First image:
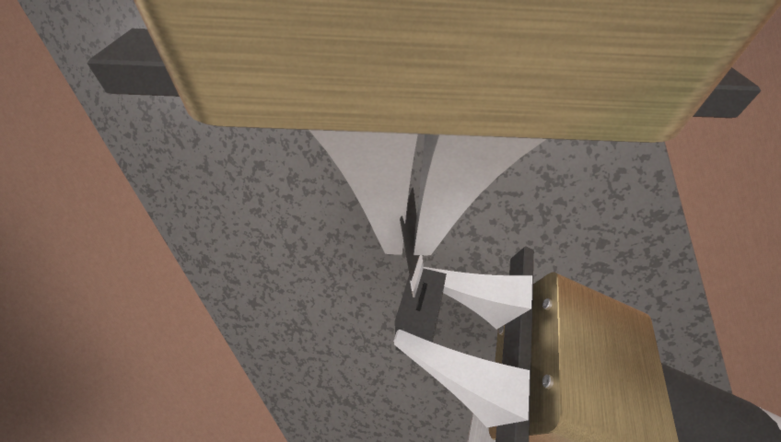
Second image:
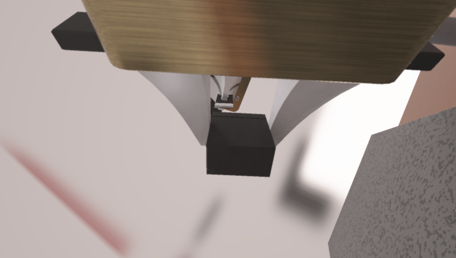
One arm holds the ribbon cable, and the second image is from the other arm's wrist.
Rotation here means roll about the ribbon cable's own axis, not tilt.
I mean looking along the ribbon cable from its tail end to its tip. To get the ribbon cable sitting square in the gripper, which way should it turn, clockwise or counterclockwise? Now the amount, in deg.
counterclockwise, 16 degrees
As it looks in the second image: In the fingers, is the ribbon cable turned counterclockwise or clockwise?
counterclockwise
